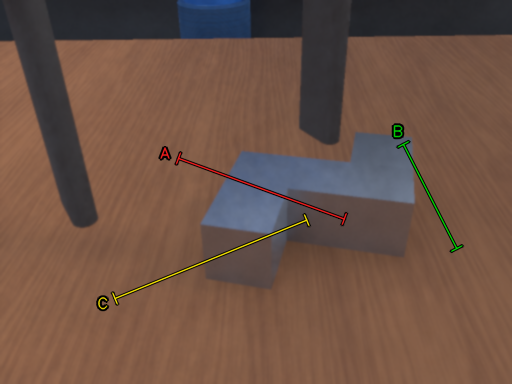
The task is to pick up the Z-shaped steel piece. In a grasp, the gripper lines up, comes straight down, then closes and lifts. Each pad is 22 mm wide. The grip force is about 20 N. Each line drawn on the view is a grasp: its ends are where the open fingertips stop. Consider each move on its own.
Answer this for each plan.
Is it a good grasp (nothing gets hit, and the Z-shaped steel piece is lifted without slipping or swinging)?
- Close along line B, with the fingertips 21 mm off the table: No.
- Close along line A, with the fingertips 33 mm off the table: No.
